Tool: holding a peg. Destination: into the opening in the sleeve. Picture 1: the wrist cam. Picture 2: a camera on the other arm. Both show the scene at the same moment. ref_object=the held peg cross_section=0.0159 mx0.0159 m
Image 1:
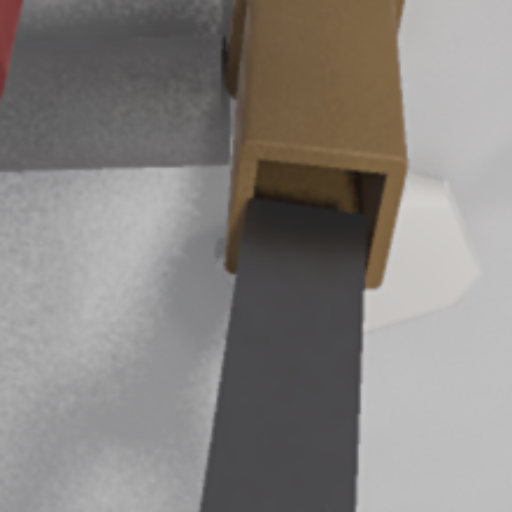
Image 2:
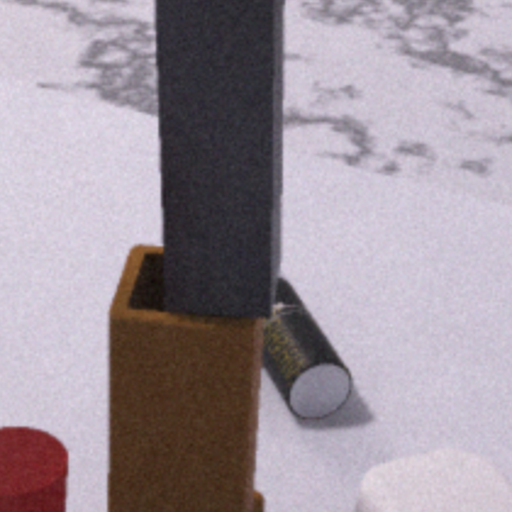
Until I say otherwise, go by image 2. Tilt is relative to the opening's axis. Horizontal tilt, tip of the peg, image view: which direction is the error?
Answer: Right
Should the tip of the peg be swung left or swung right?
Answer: It should be swung left.
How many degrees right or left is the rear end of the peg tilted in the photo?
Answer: 3° left.
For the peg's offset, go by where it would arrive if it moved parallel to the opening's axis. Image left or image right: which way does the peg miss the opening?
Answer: Image right
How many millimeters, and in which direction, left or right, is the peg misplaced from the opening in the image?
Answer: 5.2 mm, right
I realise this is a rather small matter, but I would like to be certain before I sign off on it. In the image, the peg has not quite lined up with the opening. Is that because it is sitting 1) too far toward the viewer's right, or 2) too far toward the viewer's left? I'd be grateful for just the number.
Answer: 1
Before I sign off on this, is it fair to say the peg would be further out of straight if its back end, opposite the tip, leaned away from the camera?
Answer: No
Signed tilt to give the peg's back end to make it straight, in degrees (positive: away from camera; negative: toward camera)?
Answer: +3°
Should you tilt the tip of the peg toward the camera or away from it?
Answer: toward
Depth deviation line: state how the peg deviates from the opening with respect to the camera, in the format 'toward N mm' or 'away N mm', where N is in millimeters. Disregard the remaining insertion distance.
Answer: toward 1.7 mm
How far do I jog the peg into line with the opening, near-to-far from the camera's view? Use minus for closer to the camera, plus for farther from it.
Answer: +1.7 mm
